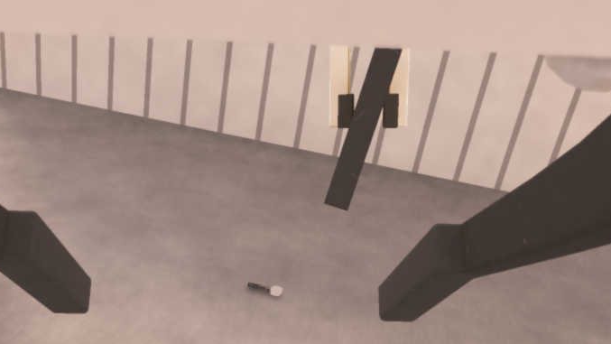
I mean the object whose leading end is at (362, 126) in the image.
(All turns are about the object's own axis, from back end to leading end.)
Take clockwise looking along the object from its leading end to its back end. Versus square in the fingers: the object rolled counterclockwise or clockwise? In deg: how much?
clockwise, 17 degrees
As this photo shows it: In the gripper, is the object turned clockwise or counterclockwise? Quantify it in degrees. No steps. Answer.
clockwise, 17 degrees
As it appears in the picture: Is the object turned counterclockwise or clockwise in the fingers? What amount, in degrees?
clockwise, 17 degrees
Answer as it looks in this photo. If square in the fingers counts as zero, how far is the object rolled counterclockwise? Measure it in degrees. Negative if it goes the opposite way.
-17
